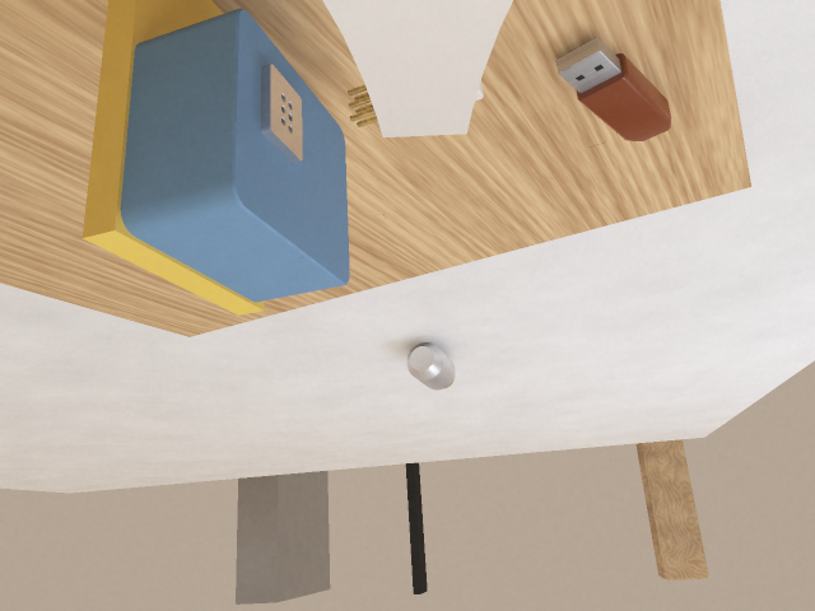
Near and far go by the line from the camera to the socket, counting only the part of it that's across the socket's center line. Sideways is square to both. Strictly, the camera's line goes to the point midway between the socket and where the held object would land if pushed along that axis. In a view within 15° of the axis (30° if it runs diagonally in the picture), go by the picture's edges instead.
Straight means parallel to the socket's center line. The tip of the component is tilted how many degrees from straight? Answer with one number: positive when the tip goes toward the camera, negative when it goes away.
-4°

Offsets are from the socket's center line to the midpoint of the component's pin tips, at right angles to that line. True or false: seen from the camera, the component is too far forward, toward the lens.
False

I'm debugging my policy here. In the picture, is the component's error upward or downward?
Downward

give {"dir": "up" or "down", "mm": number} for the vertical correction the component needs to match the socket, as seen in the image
{"dir": "up", "mm": 2.4}

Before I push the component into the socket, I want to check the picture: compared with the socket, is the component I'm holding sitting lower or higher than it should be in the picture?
lower
